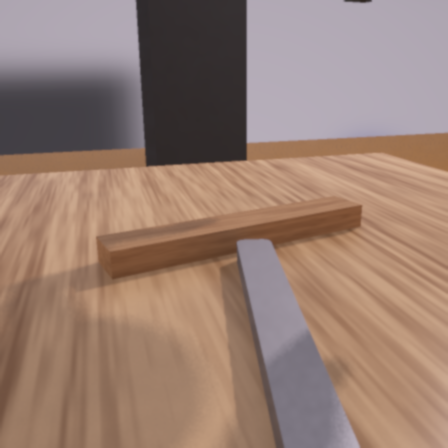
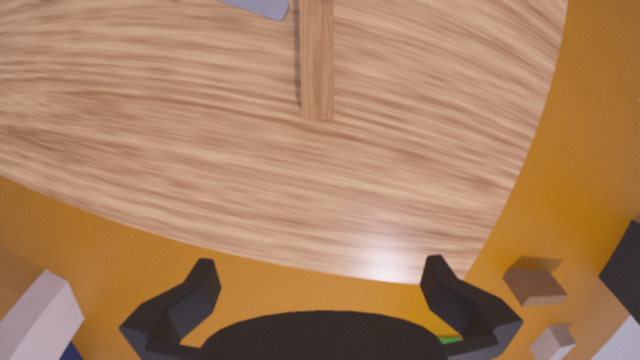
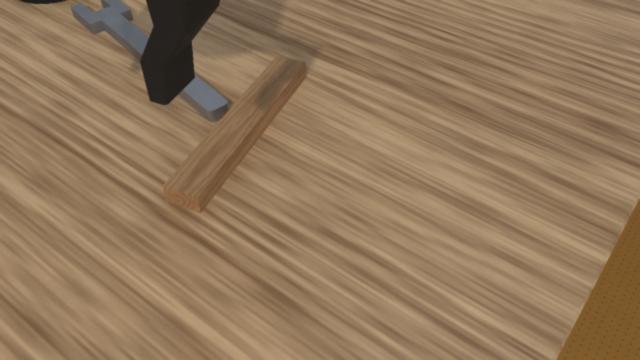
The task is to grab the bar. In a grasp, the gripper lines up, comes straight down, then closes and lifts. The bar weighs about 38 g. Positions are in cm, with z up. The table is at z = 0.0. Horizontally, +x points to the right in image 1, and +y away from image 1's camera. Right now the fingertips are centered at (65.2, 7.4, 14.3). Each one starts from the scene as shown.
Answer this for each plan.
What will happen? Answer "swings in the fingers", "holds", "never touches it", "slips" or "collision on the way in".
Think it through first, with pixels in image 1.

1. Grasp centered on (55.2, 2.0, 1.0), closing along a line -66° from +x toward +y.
Open fingertips: (229, 202) and (311, 249)
Their height above the table: 1.0 cm
Way in: clear.
The fingers overlap it by 0.5 cm from their tips.
Width at the pads: 2.7 cm
Once gripped, the pads press on it about 5° from head-on.
Weight: about 38 g
Center of mass: (241, 231), 1.7 cm horizontally from the middle of where it's gripped
The pads can hold that.
Answer: holds

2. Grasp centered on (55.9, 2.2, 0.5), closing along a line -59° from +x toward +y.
Open fingertips: (231, 209) and (333, 254)
Their height above the table: 0.5 cm
Way in: clear.
The fingers overlap it by 1.0 cm from their tips.
Width at the pads: 2.6 cm
Once gripped, the pads press on it head-on.
Weight: about 38 g
Center of mass: (241, 231), 2.4 cm horizontally from the middle of where it's gripped
The pads can hold that.
Answer: holds

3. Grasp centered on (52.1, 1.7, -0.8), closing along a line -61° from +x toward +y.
Open fingertips: (179, 228) and (257, 281)
Their height above the table: -0.8 cm
Way in: a finger hits the wrench at (251, 258).
Answer: collision on the way in
